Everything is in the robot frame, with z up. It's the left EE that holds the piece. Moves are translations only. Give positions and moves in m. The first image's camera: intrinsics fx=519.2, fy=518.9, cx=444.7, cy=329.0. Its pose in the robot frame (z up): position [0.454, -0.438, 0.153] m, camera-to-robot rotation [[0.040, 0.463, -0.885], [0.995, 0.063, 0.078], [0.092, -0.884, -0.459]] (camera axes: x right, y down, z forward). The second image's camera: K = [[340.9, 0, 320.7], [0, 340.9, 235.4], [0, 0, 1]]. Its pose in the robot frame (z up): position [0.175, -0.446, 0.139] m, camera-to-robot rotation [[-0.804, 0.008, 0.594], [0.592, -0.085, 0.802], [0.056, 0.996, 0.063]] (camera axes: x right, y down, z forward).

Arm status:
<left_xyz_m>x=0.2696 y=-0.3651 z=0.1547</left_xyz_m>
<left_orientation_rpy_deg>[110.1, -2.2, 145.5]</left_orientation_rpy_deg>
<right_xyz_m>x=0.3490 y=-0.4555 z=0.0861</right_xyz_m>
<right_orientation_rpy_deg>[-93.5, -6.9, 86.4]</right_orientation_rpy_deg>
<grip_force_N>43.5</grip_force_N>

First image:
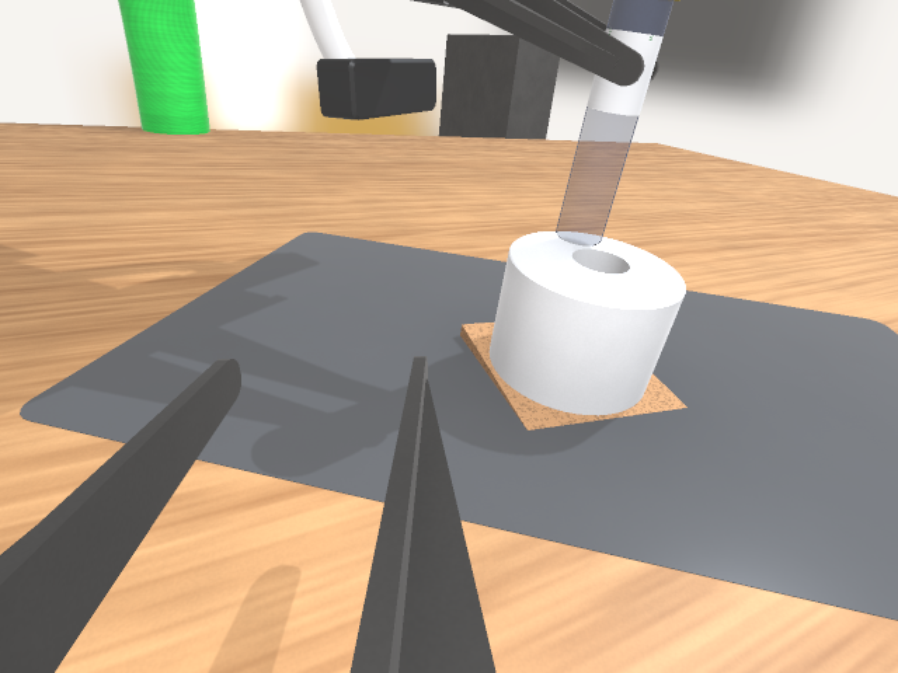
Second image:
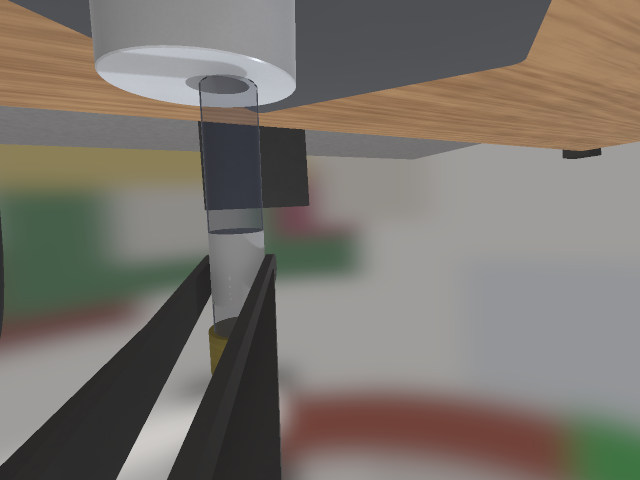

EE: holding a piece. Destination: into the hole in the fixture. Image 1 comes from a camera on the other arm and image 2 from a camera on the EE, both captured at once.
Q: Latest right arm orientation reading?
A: [-93.5, -6.9, 86.4]
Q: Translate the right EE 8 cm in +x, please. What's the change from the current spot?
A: x=0.0800 y=0.0000 z=0.0000
